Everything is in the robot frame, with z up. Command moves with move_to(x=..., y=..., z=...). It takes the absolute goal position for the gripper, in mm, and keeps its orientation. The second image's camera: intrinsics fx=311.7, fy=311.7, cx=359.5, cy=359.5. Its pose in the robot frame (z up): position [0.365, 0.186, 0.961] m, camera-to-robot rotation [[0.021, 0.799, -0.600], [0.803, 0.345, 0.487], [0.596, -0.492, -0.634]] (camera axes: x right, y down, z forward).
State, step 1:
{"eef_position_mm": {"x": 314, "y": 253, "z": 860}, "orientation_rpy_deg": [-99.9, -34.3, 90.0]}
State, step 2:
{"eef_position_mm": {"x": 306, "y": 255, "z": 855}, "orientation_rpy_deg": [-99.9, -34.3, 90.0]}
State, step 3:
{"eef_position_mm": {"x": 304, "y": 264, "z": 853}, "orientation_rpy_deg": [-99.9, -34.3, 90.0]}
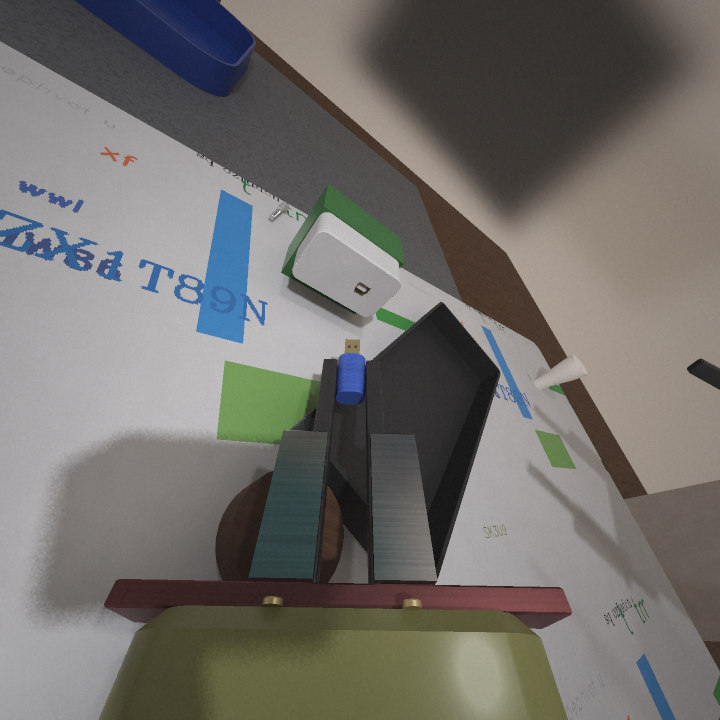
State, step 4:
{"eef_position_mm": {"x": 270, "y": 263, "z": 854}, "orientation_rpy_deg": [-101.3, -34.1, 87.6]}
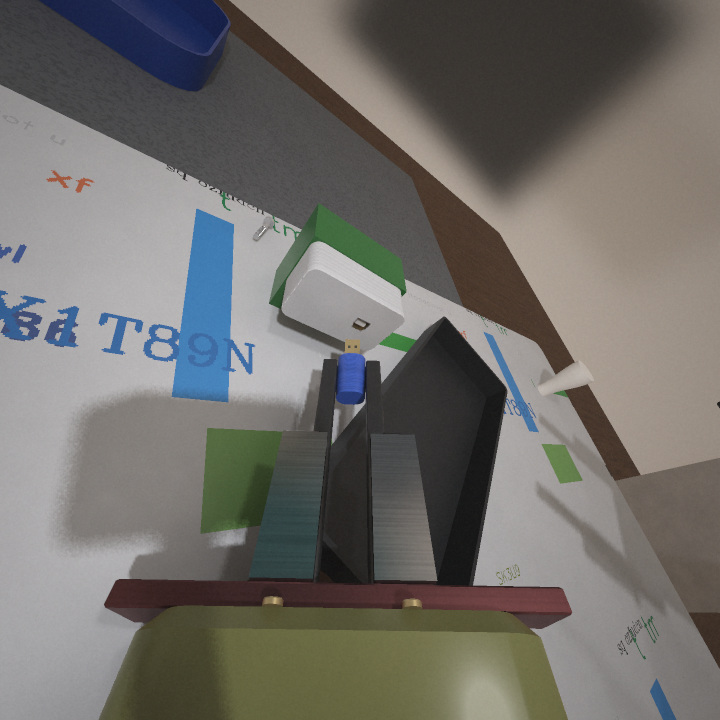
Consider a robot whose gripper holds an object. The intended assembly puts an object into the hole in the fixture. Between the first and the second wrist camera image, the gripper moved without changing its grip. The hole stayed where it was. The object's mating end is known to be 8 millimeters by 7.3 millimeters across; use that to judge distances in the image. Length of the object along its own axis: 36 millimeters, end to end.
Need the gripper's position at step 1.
{"x": 314, "y": 253, "z": 860}
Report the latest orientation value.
[-101.3, -34.1, 87.6]
